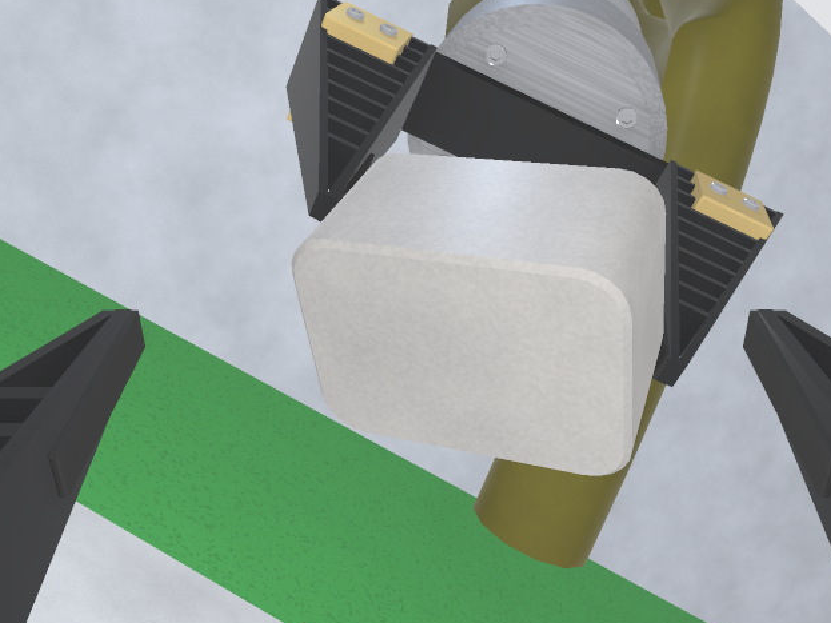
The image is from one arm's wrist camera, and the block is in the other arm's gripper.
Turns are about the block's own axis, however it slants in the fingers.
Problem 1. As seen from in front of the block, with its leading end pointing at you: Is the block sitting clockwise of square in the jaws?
no
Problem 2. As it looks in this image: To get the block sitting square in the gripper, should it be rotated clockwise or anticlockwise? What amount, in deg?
29° clockwise
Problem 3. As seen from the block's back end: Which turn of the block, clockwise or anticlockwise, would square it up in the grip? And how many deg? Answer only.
29° anticlockwise
